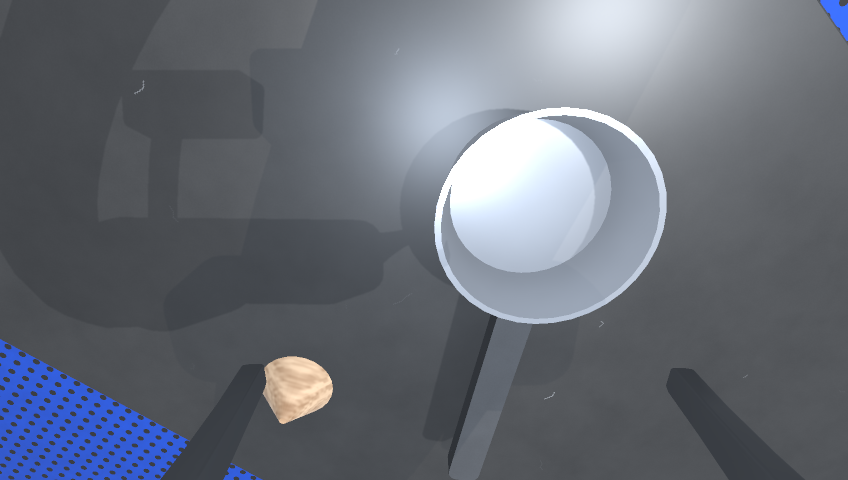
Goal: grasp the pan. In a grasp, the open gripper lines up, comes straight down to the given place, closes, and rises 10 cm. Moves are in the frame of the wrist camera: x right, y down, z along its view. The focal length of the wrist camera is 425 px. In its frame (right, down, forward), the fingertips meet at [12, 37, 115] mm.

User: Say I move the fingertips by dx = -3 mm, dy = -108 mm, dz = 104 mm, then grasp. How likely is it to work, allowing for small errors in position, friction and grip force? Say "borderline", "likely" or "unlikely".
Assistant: unlikely

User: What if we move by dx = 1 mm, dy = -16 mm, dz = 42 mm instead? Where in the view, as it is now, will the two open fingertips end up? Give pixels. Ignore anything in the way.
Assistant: [310, 294] and [606, 297]

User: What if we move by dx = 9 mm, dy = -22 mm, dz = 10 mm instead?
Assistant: [310, 286] and [680, 290]
